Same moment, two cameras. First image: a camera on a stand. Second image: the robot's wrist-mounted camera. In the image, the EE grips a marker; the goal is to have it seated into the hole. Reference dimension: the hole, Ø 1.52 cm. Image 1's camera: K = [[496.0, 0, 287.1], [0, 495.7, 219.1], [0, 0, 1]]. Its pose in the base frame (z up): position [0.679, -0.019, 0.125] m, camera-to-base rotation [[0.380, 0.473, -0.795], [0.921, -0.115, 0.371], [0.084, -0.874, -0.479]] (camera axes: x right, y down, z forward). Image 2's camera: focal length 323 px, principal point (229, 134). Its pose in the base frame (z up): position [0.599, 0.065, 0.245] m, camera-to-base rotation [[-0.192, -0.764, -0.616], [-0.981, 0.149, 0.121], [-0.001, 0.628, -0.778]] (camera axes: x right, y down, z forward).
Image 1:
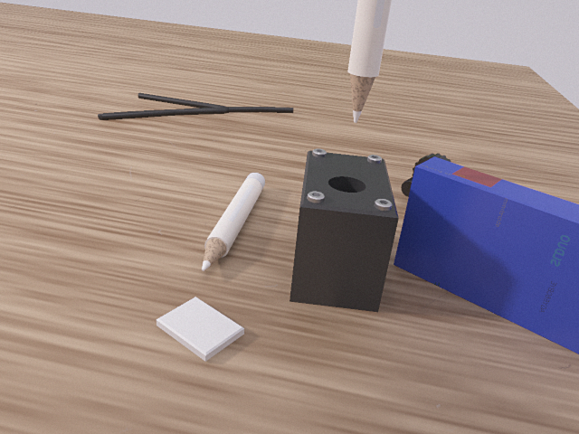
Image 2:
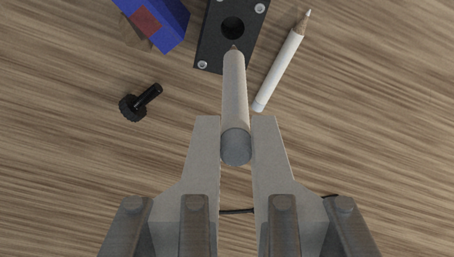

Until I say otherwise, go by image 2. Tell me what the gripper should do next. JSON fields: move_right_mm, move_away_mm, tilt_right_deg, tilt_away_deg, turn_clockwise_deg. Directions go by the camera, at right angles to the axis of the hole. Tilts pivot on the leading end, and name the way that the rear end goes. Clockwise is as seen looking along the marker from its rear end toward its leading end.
{"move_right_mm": -0.4, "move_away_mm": -0.3, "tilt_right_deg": 0, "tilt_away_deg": 1, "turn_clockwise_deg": 0}
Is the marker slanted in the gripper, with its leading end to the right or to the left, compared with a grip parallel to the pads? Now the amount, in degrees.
0.0°
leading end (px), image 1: (355, 122)
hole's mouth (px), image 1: (347, 184)
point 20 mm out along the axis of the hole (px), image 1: (354, 136)
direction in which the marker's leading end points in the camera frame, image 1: [-0.09, 0.87, 0.49]
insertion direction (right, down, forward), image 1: [-0.08, 0.87, 0.48]
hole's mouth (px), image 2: (232, 28)
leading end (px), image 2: (233, 45)
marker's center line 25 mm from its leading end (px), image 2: (234, 65)
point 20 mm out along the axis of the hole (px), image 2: (232, 41)
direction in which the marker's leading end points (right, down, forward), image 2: [0.00, -0.62, 0.79]
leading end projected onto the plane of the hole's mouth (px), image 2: (233, 28)
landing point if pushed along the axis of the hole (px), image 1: (345, 184)
